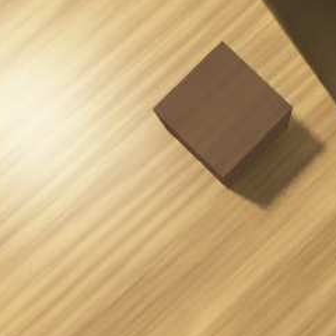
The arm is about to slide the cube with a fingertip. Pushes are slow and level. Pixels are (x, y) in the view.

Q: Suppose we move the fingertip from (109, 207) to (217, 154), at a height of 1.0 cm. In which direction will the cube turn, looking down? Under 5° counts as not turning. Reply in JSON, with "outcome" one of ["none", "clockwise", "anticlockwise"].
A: {"outcome": "anticlockwise"}
